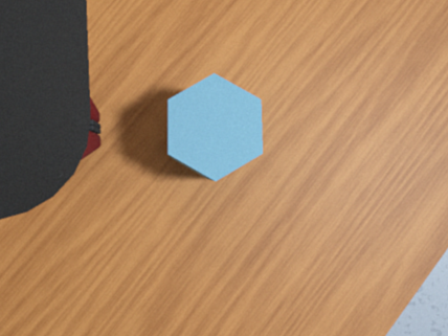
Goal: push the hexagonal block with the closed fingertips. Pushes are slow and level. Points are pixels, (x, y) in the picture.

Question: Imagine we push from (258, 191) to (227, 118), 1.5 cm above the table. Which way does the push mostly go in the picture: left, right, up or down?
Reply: up

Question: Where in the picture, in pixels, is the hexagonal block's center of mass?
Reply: (210, 131)

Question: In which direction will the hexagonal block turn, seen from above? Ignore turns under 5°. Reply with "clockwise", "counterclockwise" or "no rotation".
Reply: counterclockwise
